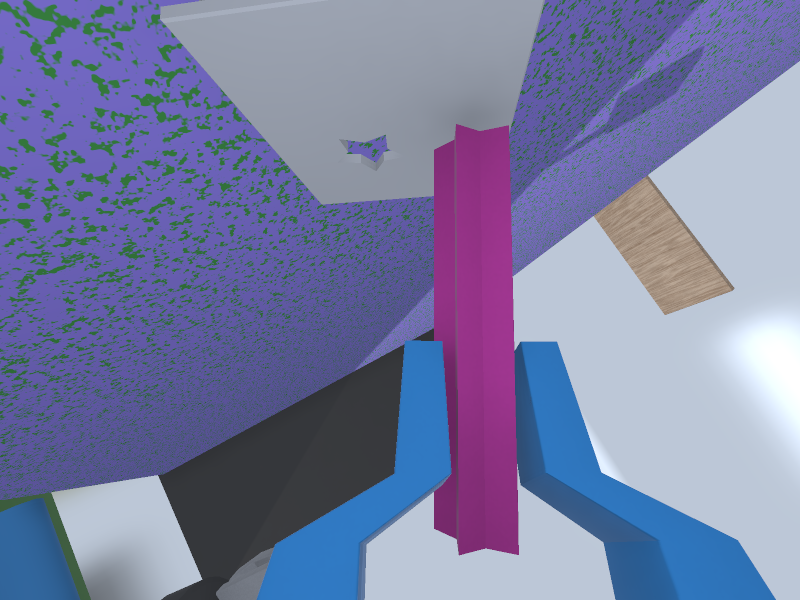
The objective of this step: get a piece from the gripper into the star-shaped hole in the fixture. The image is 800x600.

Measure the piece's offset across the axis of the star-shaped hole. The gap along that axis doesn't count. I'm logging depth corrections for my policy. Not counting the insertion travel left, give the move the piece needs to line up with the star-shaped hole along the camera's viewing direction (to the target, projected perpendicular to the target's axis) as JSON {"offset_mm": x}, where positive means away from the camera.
{"offset_mm": 12.8}
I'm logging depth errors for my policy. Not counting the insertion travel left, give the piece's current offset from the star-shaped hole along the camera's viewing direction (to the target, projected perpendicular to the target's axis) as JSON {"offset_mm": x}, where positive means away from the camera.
{"offset_mm": -12.8}
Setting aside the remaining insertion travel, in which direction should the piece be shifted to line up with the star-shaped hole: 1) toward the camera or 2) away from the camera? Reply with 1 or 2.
2
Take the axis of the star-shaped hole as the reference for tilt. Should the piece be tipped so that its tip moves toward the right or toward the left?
Its tip should move toward the left.
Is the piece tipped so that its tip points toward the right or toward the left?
Its tip points toward the right.
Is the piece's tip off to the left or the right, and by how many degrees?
The right, 2°
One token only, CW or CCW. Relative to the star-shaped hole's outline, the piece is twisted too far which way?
CW
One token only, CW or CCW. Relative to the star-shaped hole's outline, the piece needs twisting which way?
CCW
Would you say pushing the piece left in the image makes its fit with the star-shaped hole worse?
No
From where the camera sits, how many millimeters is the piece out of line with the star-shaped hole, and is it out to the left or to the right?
25.8 mm, to the right
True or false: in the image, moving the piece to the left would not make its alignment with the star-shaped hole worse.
True
